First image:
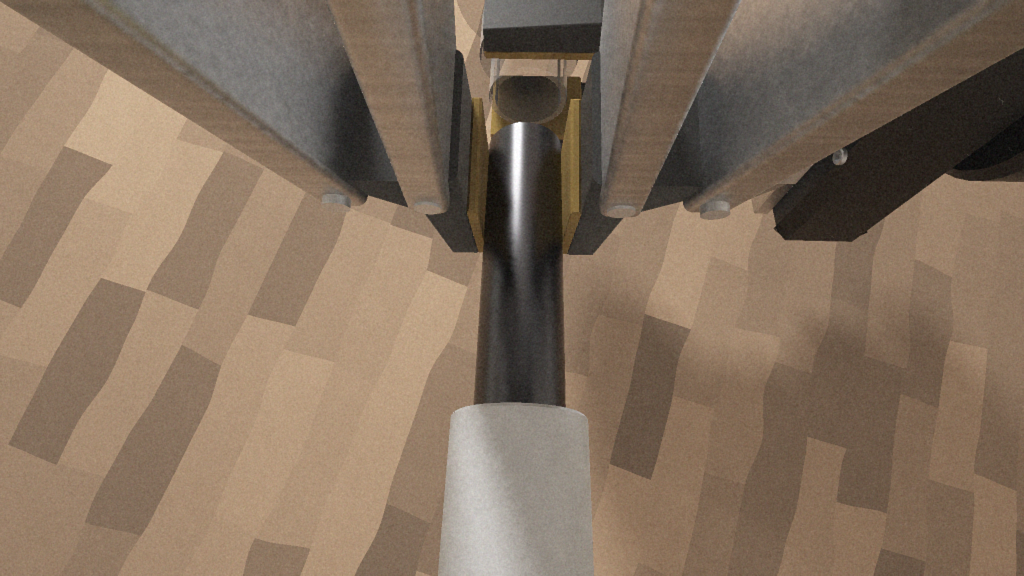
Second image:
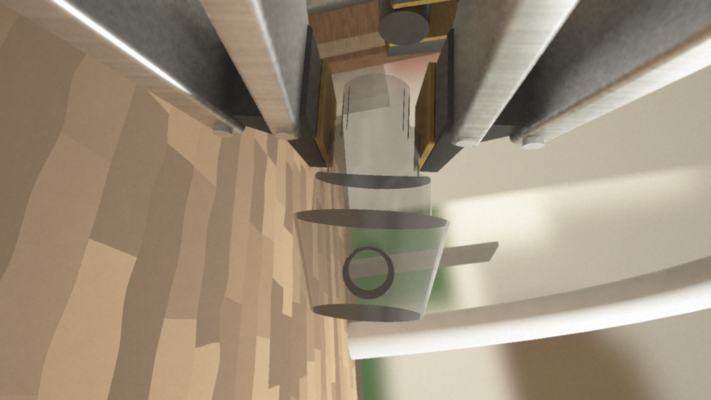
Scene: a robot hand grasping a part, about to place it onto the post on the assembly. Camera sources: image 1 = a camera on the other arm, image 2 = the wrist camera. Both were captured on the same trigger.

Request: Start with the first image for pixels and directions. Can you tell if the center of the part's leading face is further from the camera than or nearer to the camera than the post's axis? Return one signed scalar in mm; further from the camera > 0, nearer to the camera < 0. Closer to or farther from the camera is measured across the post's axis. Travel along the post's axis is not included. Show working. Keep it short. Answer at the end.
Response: The first image: leading end at [527, 99], post at [524, 148]
The second image: leading end at [376, 91], post at [403, 29]
Let g be the gap along the axis, d the offset away from the first image's camera, and s the offset to the right in the first image
s ≈ 0.5 mm
In the first image it looks 13.1 mm out along the axis: 0.75 g - 0.66 d = 13.1
In the second image it looks -6.9 mm across the axis (right is positive): -1.0 d + 0.05 s = -6.9
Solving: g = 23.6 mm, d = 6.9 mm
Final answer: 6.9

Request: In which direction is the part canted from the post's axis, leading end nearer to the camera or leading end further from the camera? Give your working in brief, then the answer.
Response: Leading end at [527, 99]
10 mm back along its center line: [528, 72]
If it were straight, that would be at [528, 73]
The difference has a component of 1.4 px nearer to the camera
At about 2.9 px/mm, that's 1.4 / 2.9 = 0.5 mm
Its rear end leans asin(0.5 / 10) = 3° that way, so its leading end points further from the camera
Final answer: further
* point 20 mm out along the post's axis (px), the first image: [526, 88]
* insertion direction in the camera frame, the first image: [-0.03, 0.90, -0.43]
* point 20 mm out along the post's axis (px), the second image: [398, 83]
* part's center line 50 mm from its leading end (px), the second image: [369, 245]
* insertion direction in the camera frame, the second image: [0.10, -0.98, 0.18]
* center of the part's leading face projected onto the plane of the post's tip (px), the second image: [383, 27]
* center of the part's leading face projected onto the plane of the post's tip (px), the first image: [526, 167]

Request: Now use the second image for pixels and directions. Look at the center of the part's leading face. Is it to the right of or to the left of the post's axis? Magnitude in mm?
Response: left, 7.0 mm

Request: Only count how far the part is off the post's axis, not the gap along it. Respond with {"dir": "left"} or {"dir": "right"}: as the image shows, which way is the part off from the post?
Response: {"dir": "left"}
